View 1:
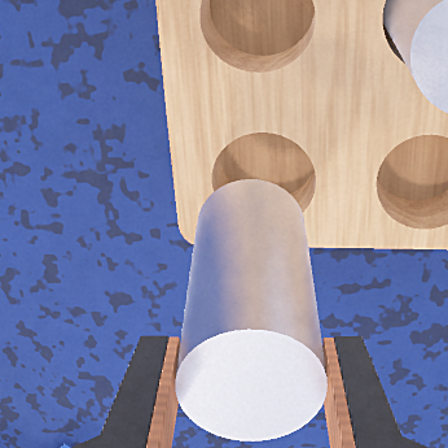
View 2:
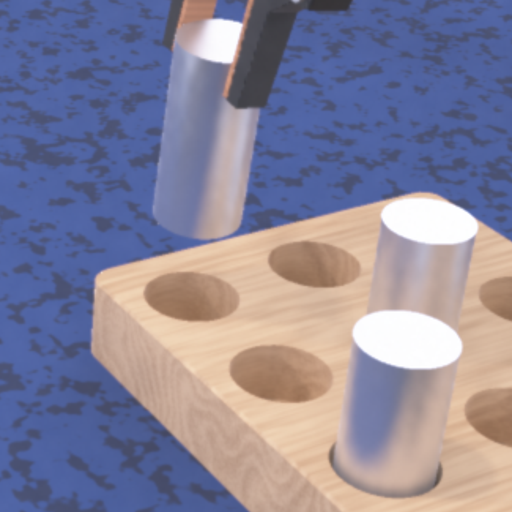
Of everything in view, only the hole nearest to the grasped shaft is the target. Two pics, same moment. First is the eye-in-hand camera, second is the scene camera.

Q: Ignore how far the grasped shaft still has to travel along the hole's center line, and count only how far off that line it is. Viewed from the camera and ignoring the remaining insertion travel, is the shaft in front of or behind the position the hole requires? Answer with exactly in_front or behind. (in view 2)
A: behind
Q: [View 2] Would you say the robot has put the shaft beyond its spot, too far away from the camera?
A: Yes
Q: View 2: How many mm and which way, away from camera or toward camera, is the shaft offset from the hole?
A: 1 mm away from the camera.
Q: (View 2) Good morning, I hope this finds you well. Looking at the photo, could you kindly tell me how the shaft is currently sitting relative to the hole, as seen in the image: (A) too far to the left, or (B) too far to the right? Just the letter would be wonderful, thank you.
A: A
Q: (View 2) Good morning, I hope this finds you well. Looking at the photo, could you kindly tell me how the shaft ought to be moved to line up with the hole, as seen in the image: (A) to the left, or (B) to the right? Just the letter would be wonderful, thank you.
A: B
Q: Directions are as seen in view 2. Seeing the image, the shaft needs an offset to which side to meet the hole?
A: The right
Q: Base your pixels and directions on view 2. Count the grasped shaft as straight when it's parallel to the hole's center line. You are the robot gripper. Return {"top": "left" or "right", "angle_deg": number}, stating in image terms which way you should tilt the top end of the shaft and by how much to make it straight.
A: {"top": "left", "angle_deg": 3}
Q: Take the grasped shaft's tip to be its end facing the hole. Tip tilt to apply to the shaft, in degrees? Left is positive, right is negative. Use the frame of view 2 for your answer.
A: -3°
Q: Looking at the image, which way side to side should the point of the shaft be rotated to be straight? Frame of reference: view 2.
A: Right
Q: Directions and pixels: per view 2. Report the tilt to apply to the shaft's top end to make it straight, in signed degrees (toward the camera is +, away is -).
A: -4°
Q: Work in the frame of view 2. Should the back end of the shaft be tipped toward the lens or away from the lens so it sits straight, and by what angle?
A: Away from the lens, 4°
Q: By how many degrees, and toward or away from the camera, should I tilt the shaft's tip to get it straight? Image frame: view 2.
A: 4 degrees, toward the camera.
